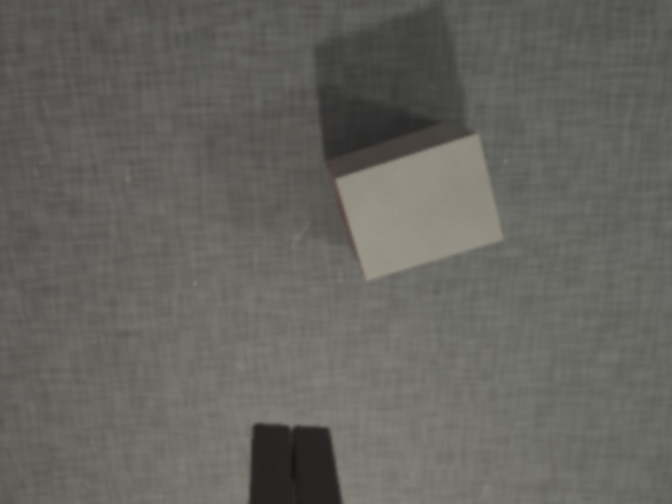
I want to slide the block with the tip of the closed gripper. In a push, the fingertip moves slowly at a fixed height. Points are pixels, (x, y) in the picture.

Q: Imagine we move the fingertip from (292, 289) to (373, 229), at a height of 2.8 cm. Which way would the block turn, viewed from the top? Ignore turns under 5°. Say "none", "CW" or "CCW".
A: none
